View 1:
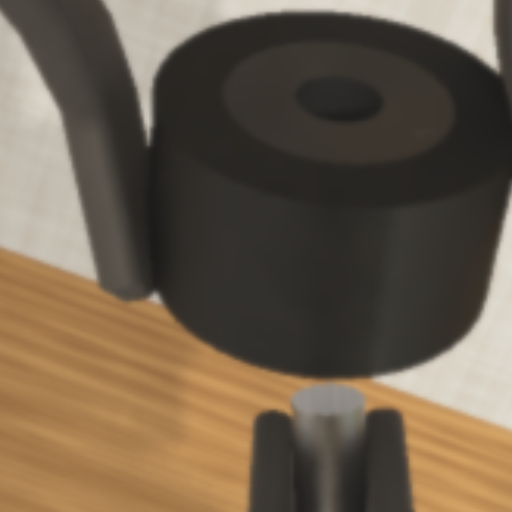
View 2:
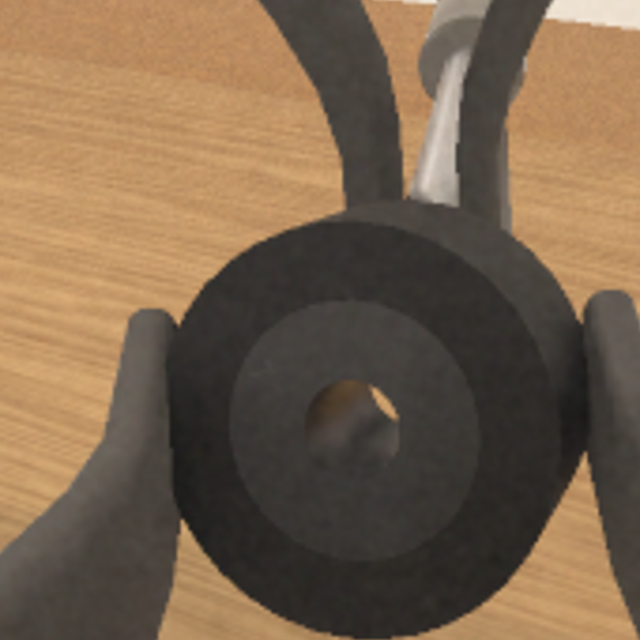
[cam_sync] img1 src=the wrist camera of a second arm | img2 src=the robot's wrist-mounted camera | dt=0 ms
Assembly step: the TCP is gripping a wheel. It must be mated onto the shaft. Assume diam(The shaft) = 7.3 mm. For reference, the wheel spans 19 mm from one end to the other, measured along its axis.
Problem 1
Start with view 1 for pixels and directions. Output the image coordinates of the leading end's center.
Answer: (319,269)
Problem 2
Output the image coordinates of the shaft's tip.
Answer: (327,399)
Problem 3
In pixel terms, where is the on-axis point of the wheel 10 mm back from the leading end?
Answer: (329,185)
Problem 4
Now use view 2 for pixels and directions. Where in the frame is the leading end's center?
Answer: (412,381)
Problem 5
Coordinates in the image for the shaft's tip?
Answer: (419,291)
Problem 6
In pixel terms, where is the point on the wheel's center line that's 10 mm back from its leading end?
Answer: (382,405)
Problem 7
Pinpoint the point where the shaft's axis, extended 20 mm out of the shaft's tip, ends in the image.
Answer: (394,401)
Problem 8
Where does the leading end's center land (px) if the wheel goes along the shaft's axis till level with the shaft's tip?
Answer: (426,313)
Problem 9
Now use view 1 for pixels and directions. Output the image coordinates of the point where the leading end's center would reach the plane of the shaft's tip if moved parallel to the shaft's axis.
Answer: (322,389)
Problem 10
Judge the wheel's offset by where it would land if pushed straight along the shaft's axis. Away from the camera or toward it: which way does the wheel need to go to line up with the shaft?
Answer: toward
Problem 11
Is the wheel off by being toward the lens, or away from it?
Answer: Away from the lens, 2.3 mm.
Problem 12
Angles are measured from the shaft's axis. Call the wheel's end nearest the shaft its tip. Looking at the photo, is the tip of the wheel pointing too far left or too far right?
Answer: It's pointing too far left.
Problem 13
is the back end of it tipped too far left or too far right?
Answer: right
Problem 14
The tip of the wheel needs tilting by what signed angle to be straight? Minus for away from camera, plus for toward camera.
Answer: +19.2°
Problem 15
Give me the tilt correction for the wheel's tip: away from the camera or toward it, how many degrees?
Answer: Toward the camera, 19.2°
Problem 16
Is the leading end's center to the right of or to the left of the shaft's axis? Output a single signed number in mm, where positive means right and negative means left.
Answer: -0.5
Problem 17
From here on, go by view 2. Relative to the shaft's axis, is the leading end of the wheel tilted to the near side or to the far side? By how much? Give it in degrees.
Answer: far side, 16.9 deg
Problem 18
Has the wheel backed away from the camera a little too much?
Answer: Yes
